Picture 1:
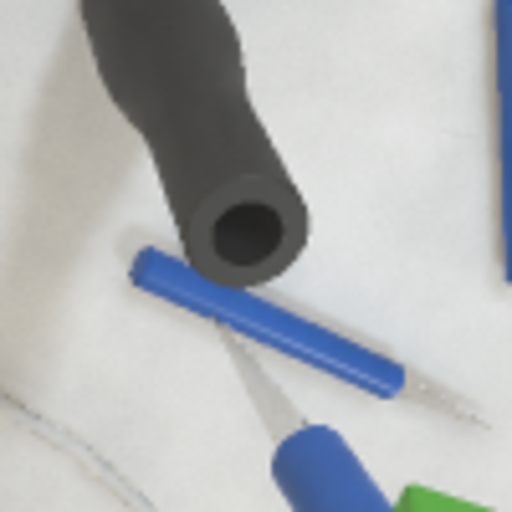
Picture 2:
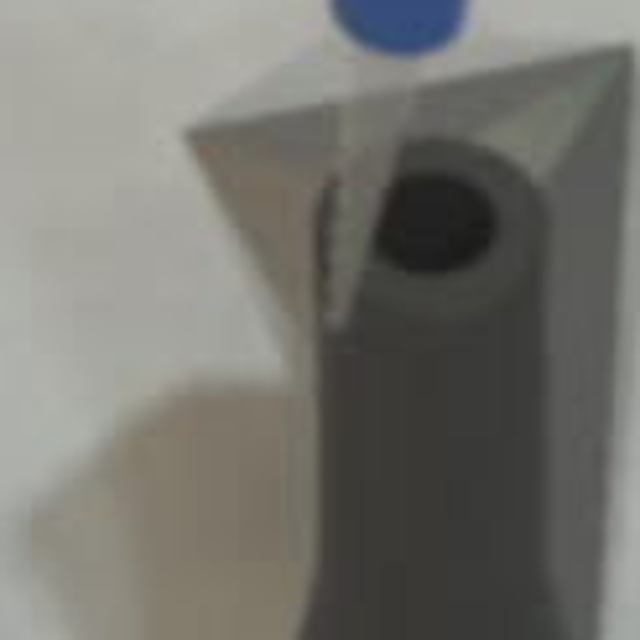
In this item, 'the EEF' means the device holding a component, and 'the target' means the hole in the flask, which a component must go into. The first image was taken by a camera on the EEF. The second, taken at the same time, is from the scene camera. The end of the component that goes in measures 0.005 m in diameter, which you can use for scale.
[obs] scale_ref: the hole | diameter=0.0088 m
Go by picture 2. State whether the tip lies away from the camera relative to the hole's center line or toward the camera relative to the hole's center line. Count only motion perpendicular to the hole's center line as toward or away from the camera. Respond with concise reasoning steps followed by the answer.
Picture 2: tip at [336, 323], hole at [431, 223]
Picture 1: tip at [214, 318], hole at [247, 234]
Let g be the gap along the axis, d the offset away from picture 2's camera, and s the offset to the right in picture 2
s ≈ -6.2 mm
In picture 2 it looks -6.4 mm out along the axis: 0.64 g + 0.77 d + 0.01 s = -6.4
In picture 1 it looks 7.8 mm out along the axis: 0.52 g - 0.84 d + 0.15 s = 7.8
Solving: g = 1.5 mm, d = -9.5 mm
Answer: Toward
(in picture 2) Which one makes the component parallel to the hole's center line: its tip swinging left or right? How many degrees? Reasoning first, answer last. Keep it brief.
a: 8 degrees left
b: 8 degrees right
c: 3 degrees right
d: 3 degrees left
Tip at [336, 323]
20 mm back along its center line: [375, 119]
If it were straight, that would be at [331, 121]
The difference has a component of 43.7 px right
At about 16.15 px/mm, that's 43.7 / 16.15 = 2.7 mm
Its rear end leans asin(2.7 / 20) = 8° that way, so its tip points left
Answer: b
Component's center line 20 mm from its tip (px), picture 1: [272, 405]
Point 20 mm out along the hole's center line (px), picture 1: [286, 323]
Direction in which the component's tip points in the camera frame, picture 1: [-0.40, -0.56, 0.73]
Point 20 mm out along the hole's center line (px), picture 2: [430, 21]
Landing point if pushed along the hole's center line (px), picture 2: [336, 338]
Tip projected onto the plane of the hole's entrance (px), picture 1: [212, 312]
